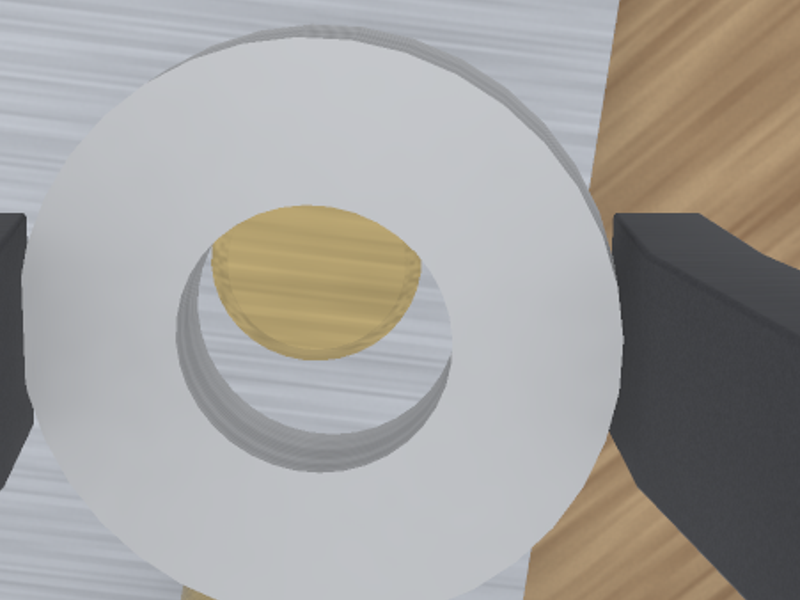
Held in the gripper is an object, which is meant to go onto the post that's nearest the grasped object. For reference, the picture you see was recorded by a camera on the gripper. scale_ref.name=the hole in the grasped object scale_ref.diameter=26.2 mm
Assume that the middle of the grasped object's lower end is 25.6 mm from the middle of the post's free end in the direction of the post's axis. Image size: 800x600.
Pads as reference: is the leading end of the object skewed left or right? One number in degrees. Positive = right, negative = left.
8.1

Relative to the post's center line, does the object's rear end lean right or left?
Left

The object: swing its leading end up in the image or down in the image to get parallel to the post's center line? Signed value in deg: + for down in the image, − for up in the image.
1.0

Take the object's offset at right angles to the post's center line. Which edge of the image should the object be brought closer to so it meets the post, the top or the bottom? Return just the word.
bottom

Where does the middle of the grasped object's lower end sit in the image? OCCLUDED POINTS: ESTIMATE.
[326, 309]

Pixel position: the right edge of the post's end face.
[405, 264]

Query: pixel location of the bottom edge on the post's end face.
[316, 349]

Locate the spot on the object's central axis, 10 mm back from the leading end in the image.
[312, 341]

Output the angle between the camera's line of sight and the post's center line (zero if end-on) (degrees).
14.5°

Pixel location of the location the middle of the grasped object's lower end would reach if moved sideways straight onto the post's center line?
[317, 328]

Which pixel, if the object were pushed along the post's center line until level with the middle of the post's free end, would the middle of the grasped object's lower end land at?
[324, 248]
